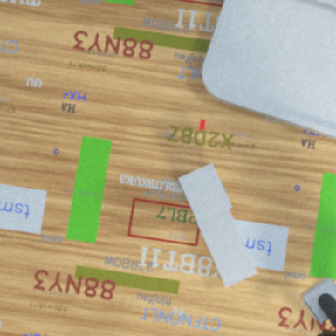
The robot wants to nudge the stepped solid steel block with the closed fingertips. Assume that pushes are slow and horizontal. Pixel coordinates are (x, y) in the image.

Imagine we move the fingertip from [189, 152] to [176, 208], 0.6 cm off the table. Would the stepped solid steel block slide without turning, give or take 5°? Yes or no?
No

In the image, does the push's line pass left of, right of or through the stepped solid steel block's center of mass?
Left of it

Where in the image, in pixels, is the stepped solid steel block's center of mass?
[210, 208]

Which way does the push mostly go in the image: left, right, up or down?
down
